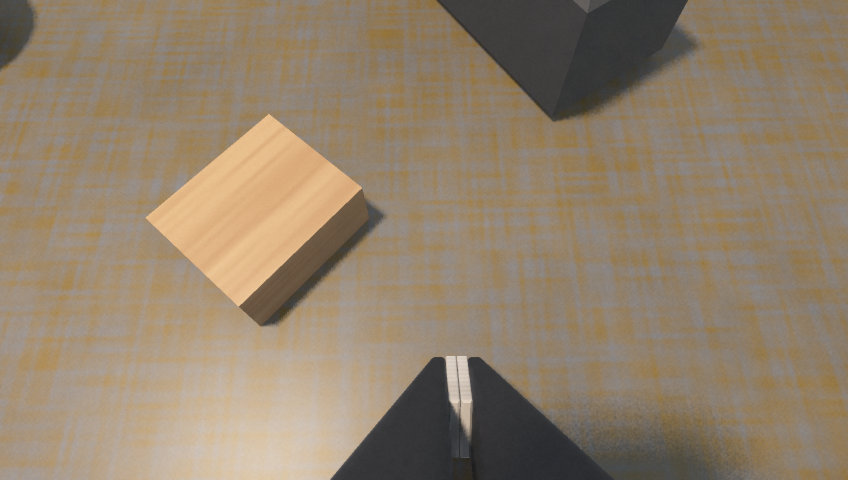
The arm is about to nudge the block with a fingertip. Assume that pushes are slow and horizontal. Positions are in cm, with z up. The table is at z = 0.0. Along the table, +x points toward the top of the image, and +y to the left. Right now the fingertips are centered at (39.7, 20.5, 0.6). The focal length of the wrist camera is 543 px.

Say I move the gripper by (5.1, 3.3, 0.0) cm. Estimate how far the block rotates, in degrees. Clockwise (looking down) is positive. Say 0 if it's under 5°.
-26

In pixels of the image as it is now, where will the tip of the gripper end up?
(333, 194)

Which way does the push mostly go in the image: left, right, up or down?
up

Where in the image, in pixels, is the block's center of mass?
(264, 218)

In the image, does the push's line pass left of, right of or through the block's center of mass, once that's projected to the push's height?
Right of it
